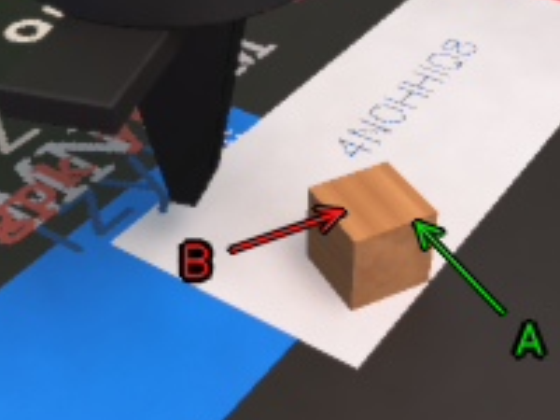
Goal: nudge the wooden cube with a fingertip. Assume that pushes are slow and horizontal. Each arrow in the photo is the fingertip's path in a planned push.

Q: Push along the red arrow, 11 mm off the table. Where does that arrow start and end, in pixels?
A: From (231, 249) to (341, 212)

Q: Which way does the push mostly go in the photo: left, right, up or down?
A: right

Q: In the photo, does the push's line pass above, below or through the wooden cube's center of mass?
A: Above it

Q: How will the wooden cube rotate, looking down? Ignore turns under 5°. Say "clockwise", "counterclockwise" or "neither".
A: clockwise
